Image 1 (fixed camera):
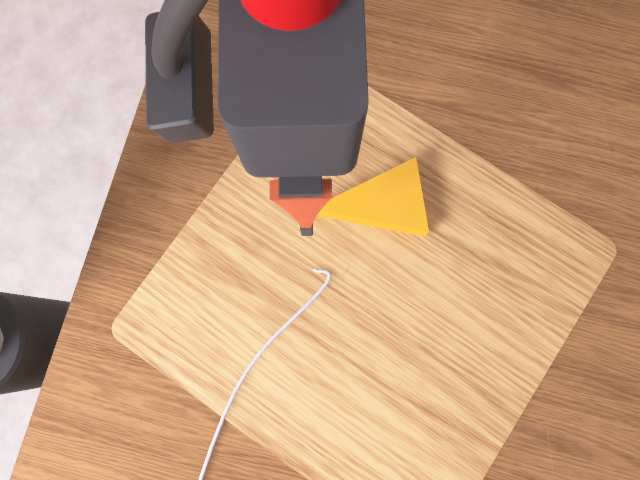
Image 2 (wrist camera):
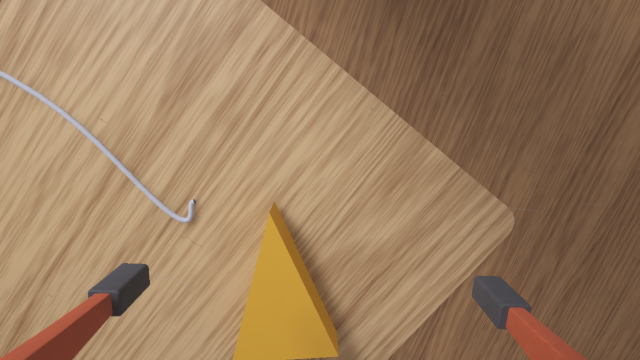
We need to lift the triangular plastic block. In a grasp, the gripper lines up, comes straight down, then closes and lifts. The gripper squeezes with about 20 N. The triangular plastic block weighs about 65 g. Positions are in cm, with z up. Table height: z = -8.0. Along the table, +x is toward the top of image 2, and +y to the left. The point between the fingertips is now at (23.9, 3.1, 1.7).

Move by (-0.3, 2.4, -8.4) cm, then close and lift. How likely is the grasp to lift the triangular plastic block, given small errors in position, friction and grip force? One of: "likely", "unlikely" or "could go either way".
likely

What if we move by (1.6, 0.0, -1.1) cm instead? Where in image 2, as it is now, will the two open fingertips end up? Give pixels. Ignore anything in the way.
(160, 218) and (463, 230)

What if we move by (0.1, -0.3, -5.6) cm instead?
(210, 216) and (427, 224)
